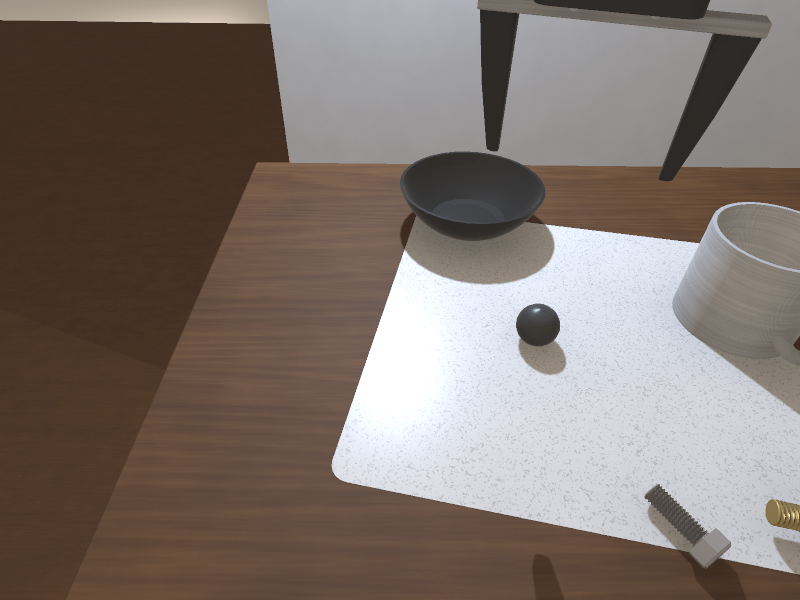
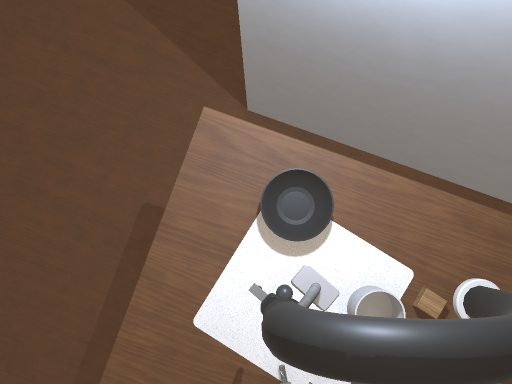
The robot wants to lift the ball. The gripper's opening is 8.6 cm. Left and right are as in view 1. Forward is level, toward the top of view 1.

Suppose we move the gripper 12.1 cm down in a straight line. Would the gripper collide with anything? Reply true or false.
false
